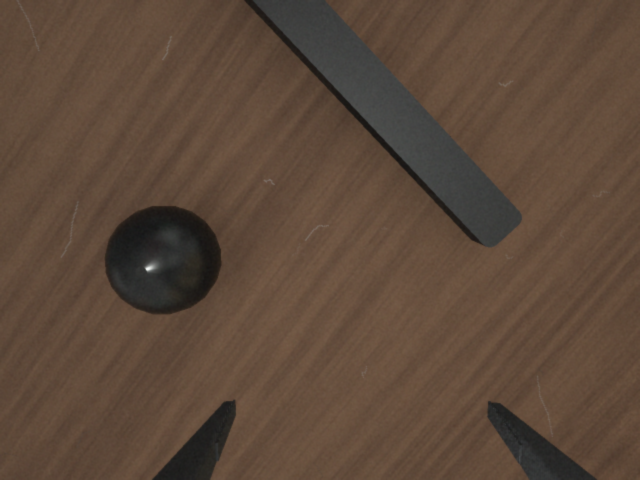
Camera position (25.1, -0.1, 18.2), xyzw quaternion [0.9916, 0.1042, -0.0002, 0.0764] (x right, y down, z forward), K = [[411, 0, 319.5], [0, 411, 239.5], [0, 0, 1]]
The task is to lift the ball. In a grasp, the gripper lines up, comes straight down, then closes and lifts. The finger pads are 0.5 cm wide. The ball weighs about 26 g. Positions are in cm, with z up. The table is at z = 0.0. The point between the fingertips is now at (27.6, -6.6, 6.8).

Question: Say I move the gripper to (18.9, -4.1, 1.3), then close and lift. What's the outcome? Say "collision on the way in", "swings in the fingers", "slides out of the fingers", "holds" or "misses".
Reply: holds

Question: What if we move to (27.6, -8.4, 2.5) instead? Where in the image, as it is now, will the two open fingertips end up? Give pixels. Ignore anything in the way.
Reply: (251, 389) and (434, 390)

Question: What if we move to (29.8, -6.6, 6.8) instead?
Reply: (307, 421) and (559, 423)

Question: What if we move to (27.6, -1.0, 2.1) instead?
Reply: (286, 213) and (478, 213)
